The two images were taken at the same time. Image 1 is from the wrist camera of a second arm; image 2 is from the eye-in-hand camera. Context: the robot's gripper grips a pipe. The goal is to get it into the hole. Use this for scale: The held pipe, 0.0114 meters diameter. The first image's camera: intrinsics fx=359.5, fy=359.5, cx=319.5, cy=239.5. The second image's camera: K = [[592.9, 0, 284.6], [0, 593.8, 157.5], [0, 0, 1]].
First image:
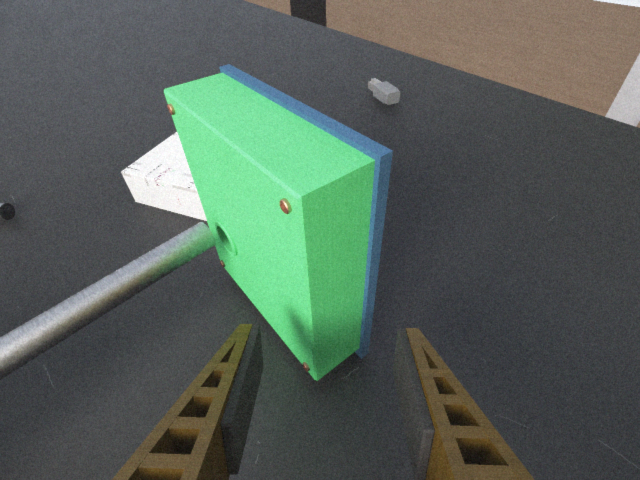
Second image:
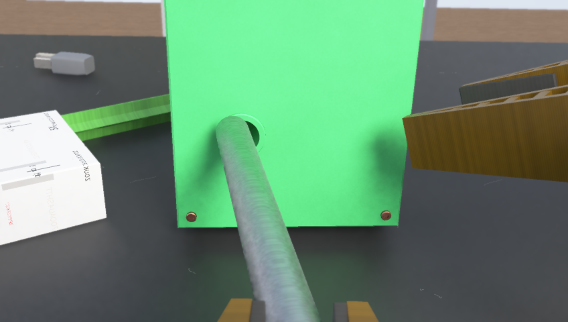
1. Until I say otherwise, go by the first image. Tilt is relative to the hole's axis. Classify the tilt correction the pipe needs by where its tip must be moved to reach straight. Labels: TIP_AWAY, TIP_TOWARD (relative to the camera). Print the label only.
TIP_TOWARD
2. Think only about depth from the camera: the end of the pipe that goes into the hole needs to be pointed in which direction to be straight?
Toward the camera
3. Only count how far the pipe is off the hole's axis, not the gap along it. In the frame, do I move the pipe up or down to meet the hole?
down
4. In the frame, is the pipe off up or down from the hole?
up
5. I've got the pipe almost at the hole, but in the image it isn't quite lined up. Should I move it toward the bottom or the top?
bottom
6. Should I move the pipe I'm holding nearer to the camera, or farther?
I should move it farther.
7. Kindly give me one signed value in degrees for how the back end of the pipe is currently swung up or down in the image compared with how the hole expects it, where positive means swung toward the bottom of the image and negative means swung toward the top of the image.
+5°
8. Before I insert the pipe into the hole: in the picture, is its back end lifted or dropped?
Dropped
